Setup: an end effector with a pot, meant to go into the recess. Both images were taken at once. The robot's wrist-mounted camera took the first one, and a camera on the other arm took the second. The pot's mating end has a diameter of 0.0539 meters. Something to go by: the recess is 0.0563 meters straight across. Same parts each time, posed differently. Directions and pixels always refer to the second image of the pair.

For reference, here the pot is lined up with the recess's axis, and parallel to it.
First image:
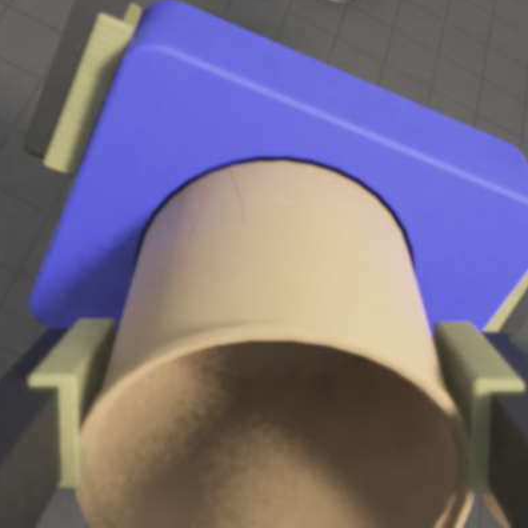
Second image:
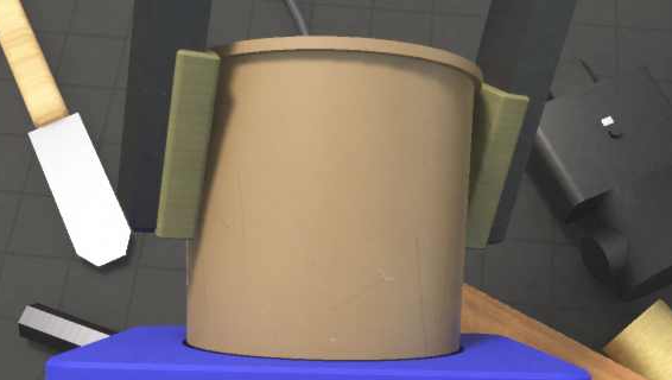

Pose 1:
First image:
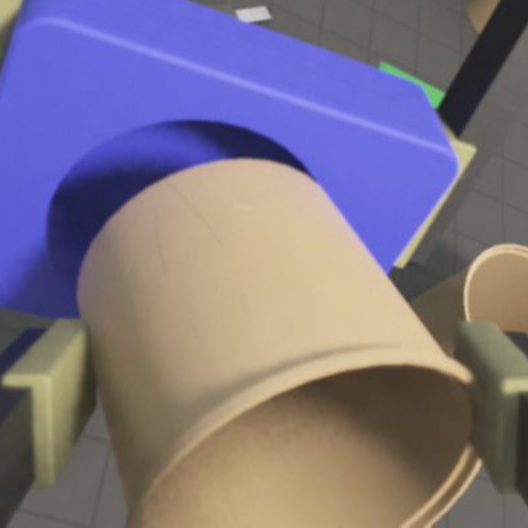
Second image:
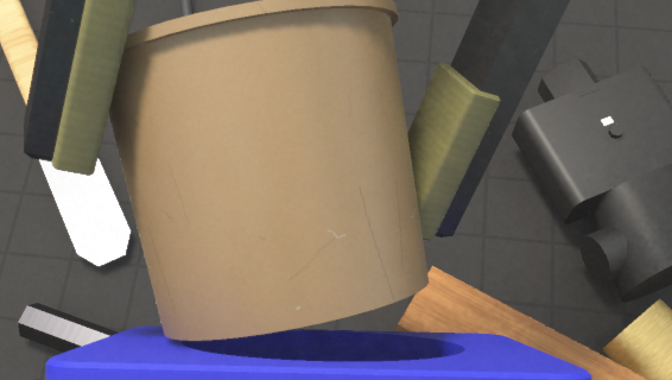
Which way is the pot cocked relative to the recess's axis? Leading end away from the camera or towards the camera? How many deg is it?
5.7° away

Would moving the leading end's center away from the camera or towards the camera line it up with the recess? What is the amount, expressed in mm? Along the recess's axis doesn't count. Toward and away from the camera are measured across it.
1.2 mm towards
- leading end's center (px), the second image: x=296, y=304
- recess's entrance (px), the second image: x=323, y=343
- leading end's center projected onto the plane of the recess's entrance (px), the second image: x=295, y=342

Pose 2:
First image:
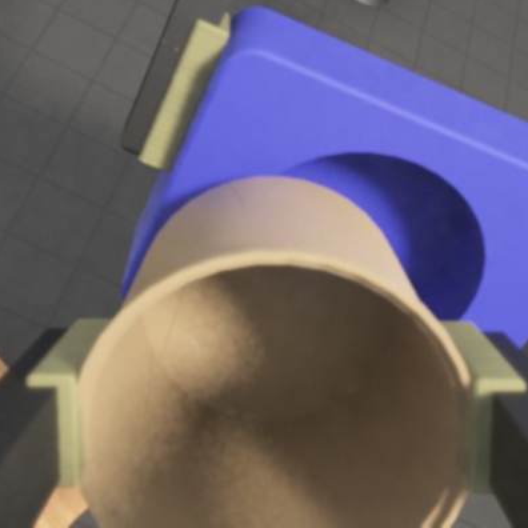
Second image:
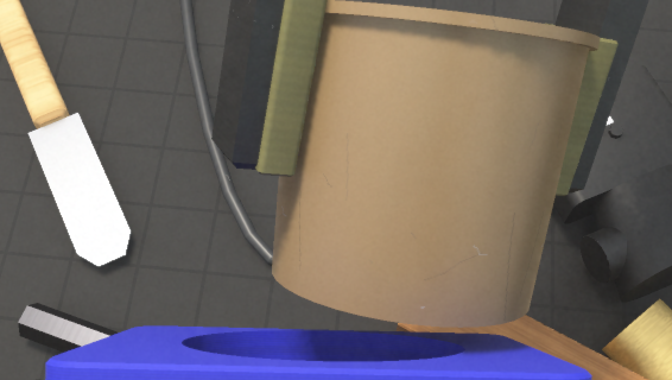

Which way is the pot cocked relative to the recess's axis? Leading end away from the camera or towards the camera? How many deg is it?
13.8° away

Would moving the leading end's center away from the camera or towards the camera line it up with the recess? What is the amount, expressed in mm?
8.6 mm towards
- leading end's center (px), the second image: x=399, y=283
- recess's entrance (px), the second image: x=323, y=343
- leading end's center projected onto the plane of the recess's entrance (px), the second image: x=397, y=341

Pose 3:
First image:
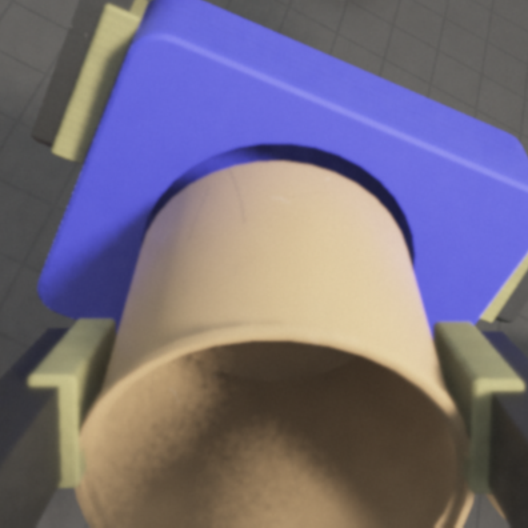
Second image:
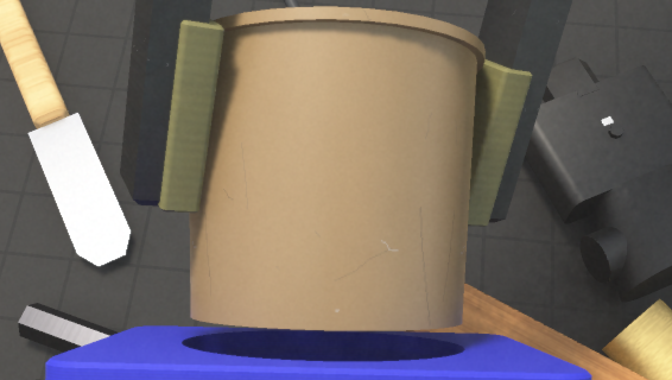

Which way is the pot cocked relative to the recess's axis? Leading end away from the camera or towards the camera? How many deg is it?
0.0°

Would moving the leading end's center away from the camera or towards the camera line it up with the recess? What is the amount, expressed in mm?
0.3 mm towards
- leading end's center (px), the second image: x=326, y=318
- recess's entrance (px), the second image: x=323, y=343
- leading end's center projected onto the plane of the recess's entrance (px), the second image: x=325, y=343

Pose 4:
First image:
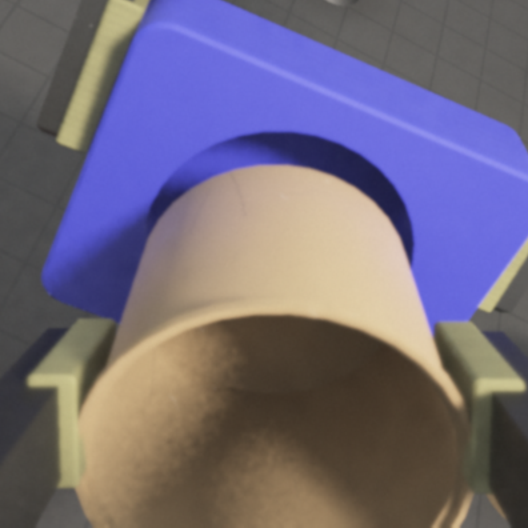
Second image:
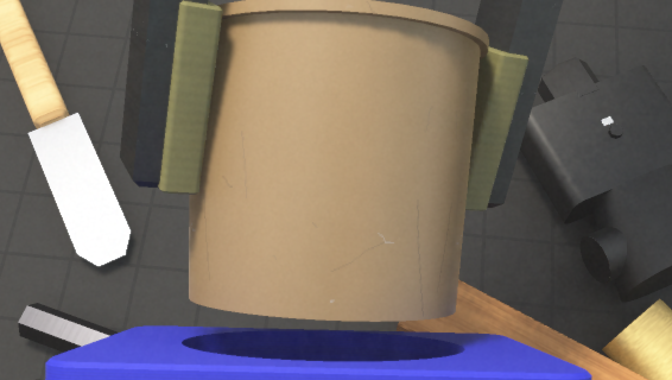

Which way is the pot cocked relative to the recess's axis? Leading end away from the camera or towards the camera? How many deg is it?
3.4° away

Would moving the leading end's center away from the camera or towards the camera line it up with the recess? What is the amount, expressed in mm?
2.9 mm towards
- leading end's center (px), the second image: x=322, y=302
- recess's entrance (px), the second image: x=323, y=343
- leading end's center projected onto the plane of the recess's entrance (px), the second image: x=321, y=341

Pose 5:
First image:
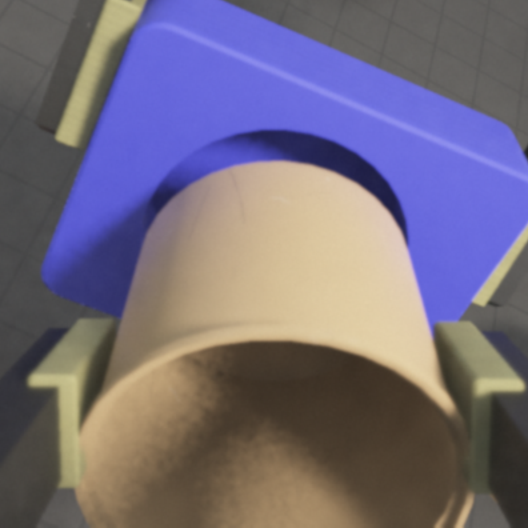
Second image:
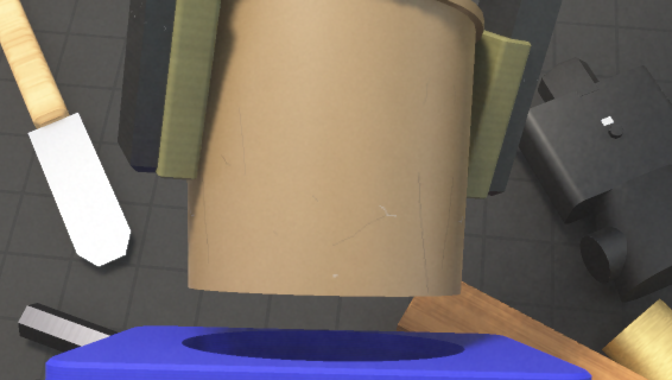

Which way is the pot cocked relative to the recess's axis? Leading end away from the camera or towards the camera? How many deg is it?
0.0°

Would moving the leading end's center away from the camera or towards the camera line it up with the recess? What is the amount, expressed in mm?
0.0 mm
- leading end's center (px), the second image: x=324, y=289
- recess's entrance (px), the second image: x=323, y=343
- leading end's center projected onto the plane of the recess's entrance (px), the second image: x=323, y=343
